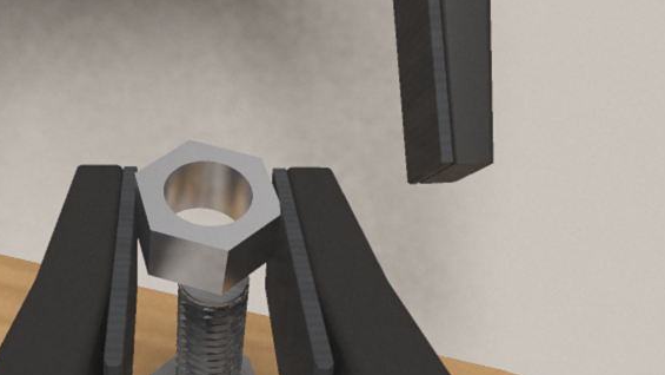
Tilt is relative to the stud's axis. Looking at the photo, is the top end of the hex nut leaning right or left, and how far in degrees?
Right, 2.9°

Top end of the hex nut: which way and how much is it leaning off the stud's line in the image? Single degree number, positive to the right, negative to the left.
2.9°

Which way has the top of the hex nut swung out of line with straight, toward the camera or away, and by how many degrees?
Toward the camera, 2.4°

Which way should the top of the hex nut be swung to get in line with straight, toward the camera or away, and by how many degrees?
Away from the camera, 2.4°

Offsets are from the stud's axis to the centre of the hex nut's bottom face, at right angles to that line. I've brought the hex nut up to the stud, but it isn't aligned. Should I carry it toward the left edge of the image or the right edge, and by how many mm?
The right edge, 1.8 mm

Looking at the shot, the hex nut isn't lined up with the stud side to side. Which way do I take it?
Right

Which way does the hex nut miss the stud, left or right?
left

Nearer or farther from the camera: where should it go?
farther

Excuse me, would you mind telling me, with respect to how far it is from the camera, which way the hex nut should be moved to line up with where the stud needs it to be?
Farther from the camera
